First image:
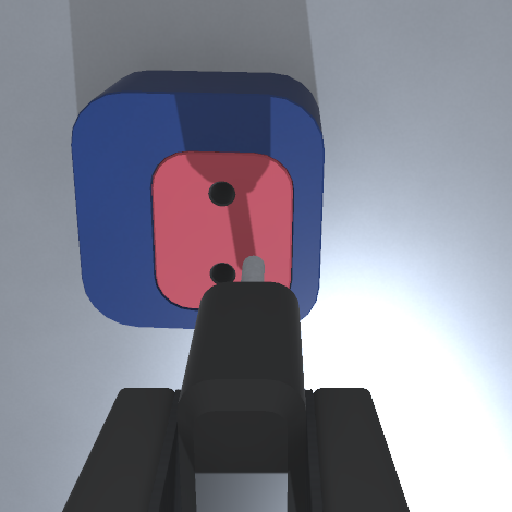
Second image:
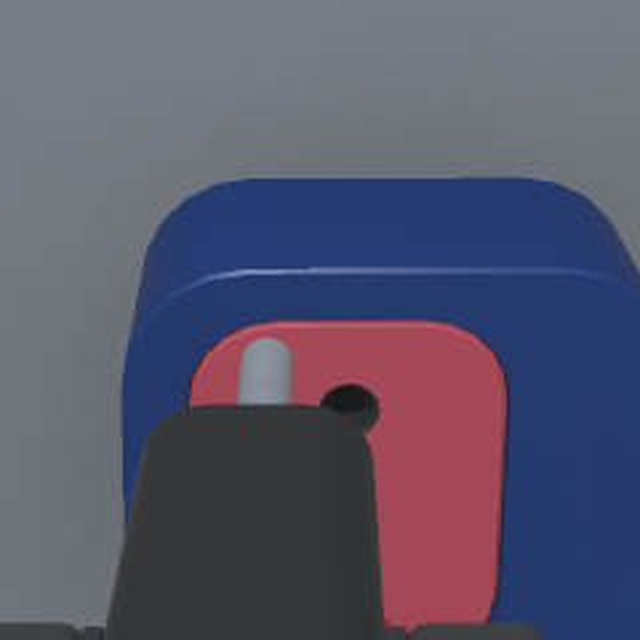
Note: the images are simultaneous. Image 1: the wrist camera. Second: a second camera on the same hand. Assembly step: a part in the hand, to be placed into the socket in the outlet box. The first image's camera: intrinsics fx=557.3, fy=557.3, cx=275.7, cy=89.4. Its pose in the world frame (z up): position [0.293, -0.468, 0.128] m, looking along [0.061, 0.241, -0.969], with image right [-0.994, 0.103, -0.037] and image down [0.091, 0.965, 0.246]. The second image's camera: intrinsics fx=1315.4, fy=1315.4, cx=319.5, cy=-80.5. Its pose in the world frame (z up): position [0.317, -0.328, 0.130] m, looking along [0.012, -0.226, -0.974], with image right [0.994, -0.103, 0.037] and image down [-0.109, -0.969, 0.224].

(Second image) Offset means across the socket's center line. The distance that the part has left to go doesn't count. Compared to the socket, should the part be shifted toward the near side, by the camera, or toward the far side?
Toward the far side, 11.4 mm.
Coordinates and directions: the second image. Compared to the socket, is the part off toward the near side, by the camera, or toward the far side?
Toward the near side, 11.4 mm.
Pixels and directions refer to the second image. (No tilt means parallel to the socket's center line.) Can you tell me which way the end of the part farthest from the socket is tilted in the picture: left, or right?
Left
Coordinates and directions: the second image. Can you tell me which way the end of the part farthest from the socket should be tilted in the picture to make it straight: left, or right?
Right
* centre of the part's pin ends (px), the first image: (254, 306)
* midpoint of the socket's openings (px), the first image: (222, 234)
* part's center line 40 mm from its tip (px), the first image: (242, 488)
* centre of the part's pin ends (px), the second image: (268, 455)
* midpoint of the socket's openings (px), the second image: (347, 500)
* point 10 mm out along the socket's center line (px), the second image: (353, 574)
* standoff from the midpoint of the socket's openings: 8.7 mm
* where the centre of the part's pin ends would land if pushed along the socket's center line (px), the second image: (268, 397)
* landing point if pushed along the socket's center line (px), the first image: (257, 281)
